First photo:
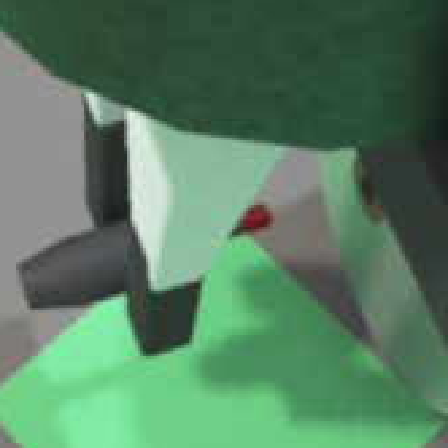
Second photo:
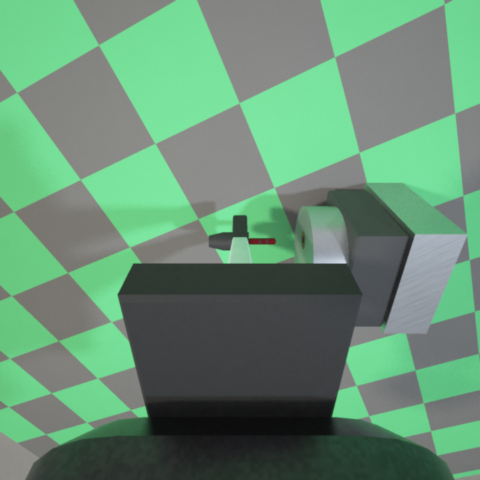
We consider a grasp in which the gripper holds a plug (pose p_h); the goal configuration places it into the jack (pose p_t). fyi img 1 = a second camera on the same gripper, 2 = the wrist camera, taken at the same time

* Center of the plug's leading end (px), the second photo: (275, 241)
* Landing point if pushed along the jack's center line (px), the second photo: (303, 241)
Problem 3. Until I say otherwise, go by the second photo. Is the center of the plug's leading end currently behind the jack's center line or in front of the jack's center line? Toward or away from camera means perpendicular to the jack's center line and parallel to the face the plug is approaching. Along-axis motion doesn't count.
In front
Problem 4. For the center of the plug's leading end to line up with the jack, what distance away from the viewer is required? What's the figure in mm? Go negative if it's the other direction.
+1
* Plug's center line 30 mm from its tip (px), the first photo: (57, 277)
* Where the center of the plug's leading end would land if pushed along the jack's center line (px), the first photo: (369, 184)
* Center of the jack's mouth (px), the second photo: (303, 240)
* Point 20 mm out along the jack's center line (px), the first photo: (231, 230)
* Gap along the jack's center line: 15 mm
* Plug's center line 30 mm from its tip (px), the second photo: (218, 241)
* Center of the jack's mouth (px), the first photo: (367, 189)
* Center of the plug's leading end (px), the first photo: (268, 214)
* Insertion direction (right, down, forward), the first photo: [0.95, -0.29, 0.13]
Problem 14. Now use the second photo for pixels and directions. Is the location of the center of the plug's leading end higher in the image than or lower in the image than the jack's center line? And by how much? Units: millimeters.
Lower, 1 mm
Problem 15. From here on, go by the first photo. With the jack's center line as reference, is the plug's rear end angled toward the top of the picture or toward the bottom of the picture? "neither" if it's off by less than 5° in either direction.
neither
